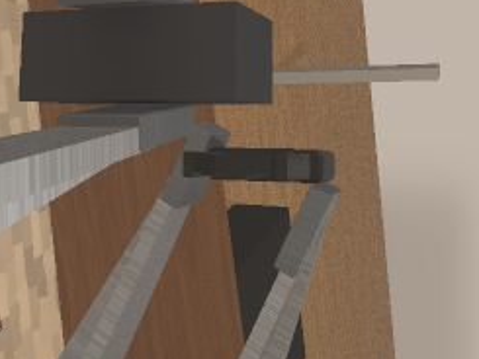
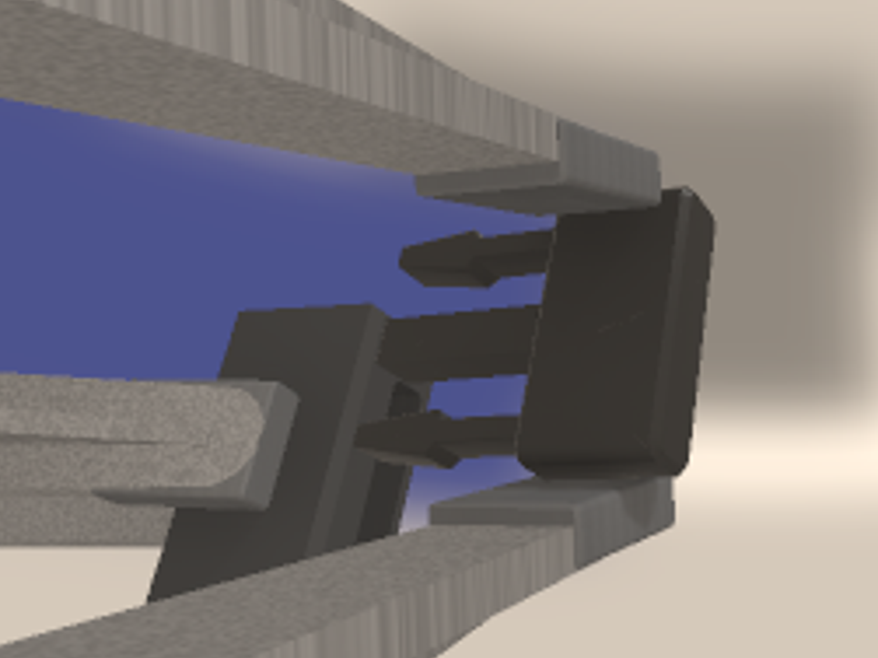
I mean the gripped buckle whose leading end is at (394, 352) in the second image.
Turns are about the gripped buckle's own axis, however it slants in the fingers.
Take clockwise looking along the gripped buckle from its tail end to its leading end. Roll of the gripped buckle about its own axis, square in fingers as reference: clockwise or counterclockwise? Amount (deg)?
25° clockwise
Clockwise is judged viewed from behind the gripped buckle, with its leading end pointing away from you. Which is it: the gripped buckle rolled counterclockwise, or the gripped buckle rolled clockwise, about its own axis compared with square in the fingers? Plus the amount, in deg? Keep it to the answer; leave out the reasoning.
25° clockwise
